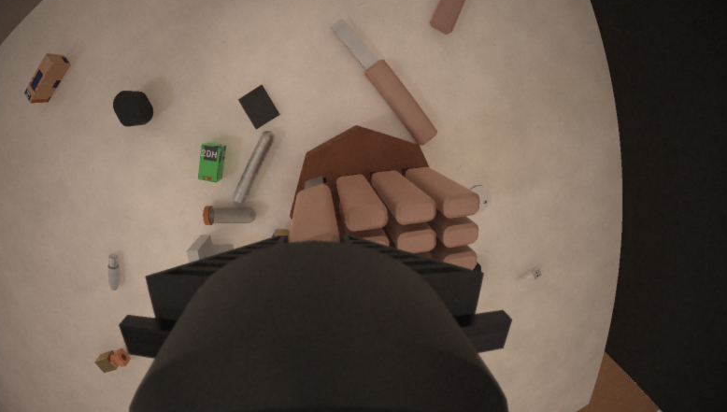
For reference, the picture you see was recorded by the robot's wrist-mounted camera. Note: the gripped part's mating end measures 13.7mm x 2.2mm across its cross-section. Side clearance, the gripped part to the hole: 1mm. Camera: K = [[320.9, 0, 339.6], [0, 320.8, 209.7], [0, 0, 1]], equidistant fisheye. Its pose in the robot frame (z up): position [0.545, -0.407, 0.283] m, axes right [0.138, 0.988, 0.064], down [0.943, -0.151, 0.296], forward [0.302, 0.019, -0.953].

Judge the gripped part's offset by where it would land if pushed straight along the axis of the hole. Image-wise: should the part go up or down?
Down
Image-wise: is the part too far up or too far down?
Too far up
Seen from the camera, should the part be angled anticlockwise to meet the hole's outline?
No
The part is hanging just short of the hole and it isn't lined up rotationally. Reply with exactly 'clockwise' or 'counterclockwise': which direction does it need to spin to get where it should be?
clockwise
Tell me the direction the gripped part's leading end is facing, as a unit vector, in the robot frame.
[-0.02, -0.01, -1.00]
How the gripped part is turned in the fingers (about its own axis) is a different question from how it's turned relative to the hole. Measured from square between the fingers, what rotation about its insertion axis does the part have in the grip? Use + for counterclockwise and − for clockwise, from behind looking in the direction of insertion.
18°
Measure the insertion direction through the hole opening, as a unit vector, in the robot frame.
[0.00, 0.00, -1.00]
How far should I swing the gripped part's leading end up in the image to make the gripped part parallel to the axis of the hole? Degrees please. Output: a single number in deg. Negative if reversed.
-1
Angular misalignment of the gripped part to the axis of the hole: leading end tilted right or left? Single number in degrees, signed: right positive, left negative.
-1
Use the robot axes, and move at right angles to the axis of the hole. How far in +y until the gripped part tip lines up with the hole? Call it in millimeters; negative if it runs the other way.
1.2
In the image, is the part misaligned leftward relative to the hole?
Yes
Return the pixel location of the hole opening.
(316, 181)
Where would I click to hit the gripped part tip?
(314, 178)
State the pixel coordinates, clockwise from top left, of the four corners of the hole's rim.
(306, 180), (326, 177), (326, 183), (307, 185)
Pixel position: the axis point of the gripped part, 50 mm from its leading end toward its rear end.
(314, 196)
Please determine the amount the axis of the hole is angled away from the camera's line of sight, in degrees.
12°
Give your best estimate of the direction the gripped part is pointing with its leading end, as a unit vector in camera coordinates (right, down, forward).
[-0.08, -0.32, 0.95]
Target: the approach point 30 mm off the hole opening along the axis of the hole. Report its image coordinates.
(316, 190)
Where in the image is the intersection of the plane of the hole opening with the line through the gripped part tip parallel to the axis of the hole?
(314, 177)
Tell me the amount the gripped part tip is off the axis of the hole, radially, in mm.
4.0 mm
